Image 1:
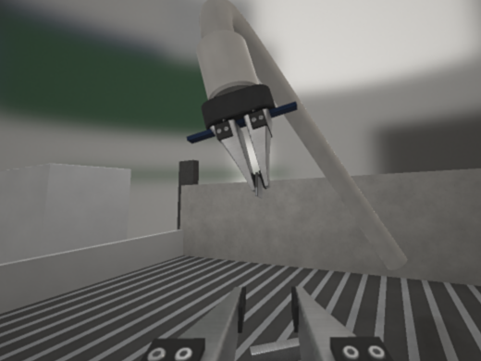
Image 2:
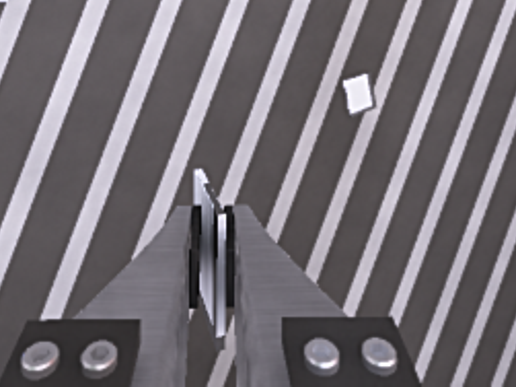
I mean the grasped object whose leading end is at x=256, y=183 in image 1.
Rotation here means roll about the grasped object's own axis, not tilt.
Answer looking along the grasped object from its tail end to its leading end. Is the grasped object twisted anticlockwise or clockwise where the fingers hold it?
Anticlockwise
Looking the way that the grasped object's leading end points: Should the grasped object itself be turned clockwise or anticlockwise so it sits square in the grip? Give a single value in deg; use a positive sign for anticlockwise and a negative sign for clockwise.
-15
